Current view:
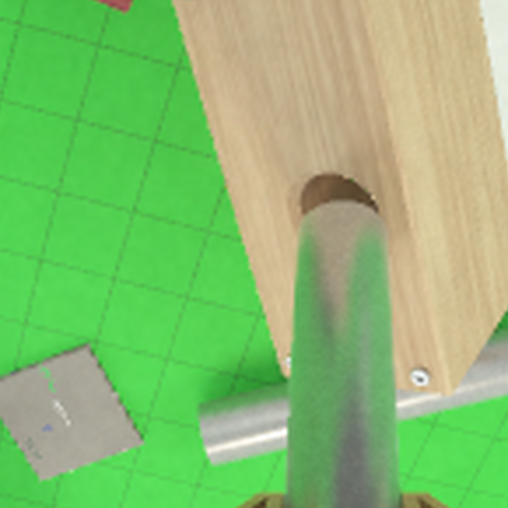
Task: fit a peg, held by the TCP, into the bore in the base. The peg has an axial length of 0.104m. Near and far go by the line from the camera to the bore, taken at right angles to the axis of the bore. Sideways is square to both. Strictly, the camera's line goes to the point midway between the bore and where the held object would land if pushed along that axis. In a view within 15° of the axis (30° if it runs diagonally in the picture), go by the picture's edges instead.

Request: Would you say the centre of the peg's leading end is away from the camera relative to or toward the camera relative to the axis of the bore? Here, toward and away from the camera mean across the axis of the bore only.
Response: toward
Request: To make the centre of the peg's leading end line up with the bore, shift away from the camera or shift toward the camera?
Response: away
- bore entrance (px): (335, 217)
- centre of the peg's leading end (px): (342, 237)
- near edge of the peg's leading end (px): (367, 206)
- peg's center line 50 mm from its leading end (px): (342, 430)
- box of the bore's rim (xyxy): [295, 177, 375, 256]
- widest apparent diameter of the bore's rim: 90 px
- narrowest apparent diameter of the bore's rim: 67 px
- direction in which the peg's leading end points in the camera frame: [0.00, -0.70, 0.71]
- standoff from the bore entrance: 6.3 mm
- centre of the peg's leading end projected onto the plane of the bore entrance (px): (357, 222)
